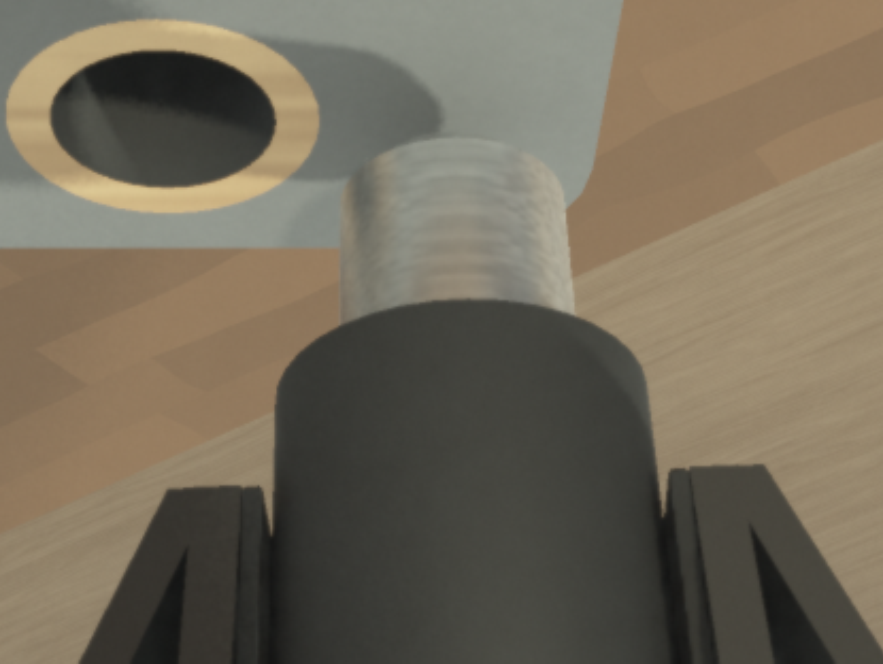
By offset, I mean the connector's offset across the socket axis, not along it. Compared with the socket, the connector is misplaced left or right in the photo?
Right
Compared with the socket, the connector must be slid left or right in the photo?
Left
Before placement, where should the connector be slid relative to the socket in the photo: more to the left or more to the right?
It should be slid more to the left.
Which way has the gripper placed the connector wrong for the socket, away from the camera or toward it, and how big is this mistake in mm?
Away from the camera, 1.0 mm.
